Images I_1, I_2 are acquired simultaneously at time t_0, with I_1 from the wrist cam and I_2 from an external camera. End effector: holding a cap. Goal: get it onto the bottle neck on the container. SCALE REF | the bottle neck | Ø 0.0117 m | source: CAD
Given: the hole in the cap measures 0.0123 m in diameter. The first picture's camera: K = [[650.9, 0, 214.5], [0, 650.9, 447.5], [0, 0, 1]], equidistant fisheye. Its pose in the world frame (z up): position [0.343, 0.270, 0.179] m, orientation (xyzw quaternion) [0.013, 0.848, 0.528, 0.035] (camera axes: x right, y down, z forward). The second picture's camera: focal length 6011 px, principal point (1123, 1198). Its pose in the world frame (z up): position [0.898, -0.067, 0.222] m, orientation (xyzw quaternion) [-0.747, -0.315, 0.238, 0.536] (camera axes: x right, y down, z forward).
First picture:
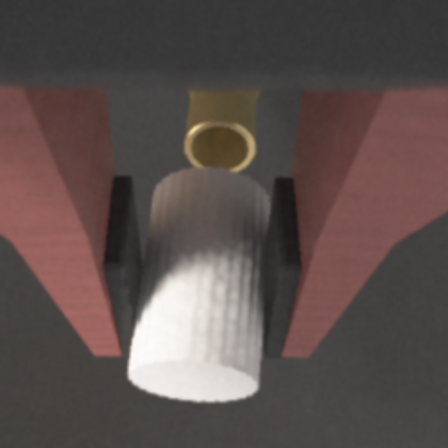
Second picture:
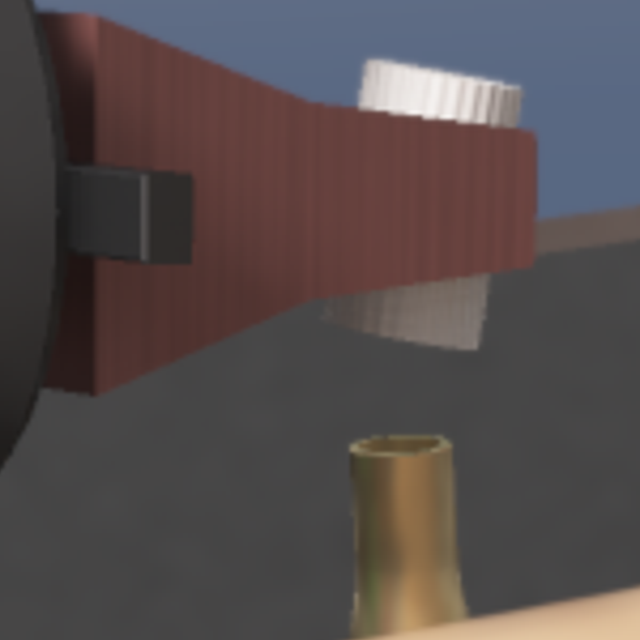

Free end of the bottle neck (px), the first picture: (219, 149)
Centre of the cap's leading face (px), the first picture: (211, 200)
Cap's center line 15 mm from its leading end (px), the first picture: (202, 287)
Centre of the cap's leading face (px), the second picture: (400, 334)
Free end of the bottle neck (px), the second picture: (400, 444)
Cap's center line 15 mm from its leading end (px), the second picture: (423, 201)
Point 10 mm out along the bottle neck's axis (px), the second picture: (395, 357)
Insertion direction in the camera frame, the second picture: [0.02, 0.95, 0.31]
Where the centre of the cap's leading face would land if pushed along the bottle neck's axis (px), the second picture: (406, 445)
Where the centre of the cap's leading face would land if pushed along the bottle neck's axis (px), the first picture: (215, 150)

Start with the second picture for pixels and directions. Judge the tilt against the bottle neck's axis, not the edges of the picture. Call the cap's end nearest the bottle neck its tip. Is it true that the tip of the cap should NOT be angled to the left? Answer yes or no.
yes

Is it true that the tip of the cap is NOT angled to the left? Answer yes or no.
no

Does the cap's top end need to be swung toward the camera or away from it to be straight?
The top end needs to be swung toward the camera.

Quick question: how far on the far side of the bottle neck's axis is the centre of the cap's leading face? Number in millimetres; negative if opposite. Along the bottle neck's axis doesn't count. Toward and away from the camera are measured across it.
-0.3

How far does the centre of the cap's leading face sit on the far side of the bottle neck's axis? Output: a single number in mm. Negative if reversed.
-0.3

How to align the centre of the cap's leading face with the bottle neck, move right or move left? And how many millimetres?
0.7 mm left

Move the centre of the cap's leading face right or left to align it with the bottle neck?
Left
